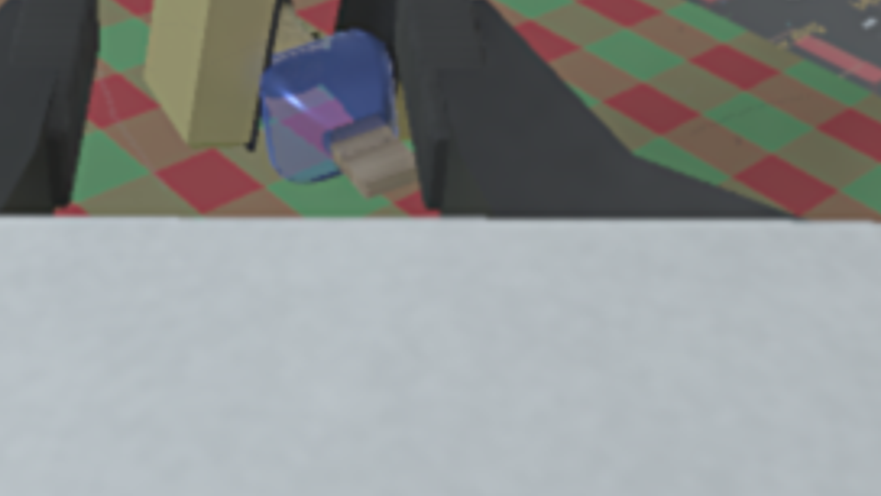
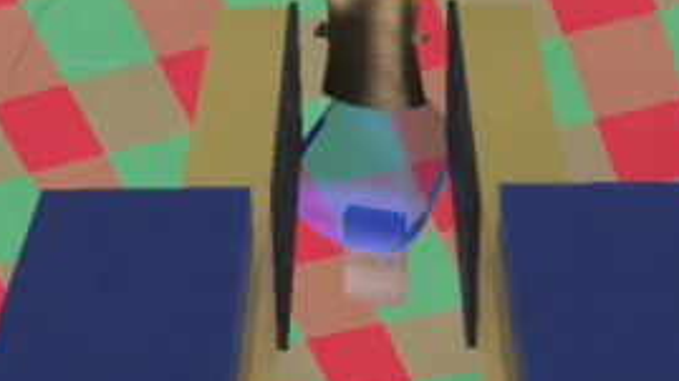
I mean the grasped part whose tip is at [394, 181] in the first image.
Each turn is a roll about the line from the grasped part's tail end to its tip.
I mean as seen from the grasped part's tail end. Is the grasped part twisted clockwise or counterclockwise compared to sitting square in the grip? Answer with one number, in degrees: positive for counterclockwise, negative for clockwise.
-18

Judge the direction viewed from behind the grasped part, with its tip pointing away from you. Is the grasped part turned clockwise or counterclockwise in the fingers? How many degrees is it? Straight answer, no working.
clockwise, 18°

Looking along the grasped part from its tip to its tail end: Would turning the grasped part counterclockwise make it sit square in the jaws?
no
